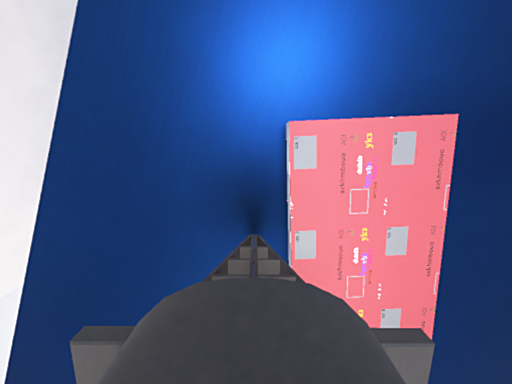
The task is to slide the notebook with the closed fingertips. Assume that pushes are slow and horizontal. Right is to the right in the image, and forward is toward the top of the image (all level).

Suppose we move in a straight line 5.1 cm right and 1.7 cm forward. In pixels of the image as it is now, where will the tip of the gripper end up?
(335, 213)

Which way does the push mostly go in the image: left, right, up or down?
right

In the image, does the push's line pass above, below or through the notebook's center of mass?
Above it

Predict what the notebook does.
It slides, and turns clockwise by about 15° (seen from above).

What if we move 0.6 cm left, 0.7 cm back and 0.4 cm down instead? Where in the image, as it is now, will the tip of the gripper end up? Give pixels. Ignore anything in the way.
(244, 247)

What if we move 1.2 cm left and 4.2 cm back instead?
(237, 299)
